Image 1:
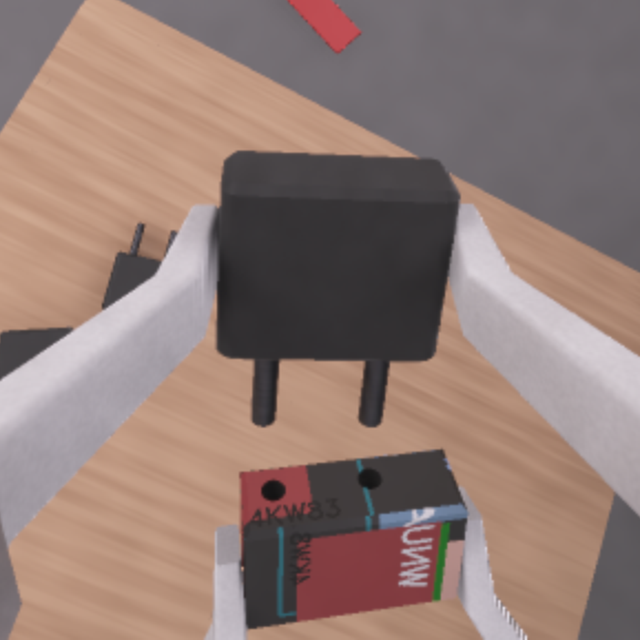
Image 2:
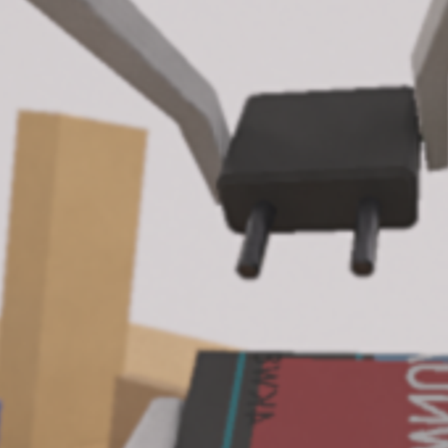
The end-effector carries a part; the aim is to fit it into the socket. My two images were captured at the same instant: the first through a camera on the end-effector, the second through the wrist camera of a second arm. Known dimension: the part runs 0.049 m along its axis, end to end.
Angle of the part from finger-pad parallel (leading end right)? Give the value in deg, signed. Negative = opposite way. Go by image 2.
-5.1
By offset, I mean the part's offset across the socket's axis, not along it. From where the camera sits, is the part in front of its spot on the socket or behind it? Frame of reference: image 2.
in front
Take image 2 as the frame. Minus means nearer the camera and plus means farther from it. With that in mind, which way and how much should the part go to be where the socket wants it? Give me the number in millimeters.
+4 mm
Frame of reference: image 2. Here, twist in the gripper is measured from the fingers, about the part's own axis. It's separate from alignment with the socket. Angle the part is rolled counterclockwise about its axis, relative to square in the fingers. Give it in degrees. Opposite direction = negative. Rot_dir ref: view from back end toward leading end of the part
4.4
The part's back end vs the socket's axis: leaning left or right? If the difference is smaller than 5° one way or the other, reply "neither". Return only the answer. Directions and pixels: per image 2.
neither
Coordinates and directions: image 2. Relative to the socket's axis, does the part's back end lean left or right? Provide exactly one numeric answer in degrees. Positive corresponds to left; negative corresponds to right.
-2.9
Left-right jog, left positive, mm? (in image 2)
-3 mm
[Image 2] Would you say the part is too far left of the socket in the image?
Yes
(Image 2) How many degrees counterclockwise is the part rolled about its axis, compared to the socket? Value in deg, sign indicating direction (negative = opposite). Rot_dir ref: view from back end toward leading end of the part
-5.6
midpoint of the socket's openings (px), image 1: (322, 484)
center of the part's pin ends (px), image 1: (316, 420)
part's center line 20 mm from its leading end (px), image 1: (325, 327)
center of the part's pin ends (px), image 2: (304, 271)
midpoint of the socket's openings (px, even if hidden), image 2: (310, 388)
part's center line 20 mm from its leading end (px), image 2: (318, 199)
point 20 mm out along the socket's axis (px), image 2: (318, 298)
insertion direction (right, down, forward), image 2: [-0.04, 0.67, -0.74]
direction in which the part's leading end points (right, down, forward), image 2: [-0.09, 0.66, -0.74]
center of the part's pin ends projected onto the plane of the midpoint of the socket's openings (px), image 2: (293, 367)
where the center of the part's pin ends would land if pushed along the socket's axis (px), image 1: (314, 506)
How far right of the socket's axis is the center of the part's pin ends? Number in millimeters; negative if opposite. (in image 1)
-1
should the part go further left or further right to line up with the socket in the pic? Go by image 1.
further right
